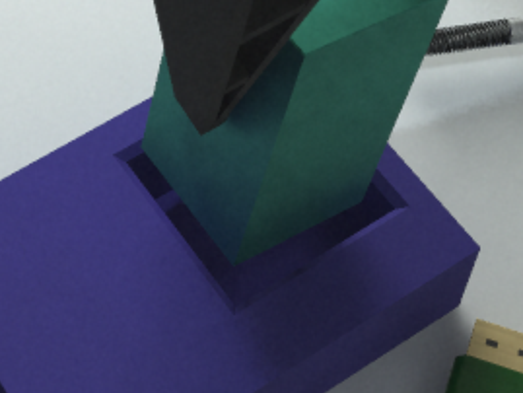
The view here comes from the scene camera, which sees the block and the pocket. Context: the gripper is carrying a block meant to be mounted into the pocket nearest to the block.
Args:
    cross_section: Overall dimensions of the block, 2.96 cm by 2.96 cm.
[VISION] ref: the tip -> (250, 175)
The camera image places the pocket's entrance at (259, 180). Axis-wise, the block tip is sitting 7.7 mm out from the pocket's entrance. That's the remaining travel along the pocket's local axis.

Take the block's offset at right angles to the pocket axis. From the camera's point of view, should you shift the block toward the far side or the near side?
The far side

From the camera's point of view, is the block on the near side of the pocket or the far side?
The near side.

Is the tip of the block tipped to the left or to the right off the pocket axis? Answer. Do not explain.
Left

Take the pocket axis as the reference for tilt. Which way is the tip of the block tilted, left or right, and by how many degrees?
Left, 8 degrees

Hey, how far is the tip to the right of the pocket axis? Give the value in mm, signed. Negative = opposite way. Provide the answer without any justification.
-1.7

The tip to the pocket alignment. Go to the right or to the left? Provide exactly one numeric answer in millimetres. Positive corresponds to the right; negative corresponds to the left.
1.7

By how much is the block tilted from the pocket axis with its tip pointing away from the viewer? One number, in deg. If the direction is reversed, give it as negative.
-7

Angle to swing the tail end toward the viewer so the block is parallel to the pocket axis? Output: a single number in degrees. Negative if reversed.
7
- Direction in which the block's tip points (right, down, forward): [-0.13, 0.64, 0.76]
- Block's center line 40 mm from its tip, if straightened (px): (262, 49)
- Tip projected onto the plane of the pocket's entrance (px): (248, 196)
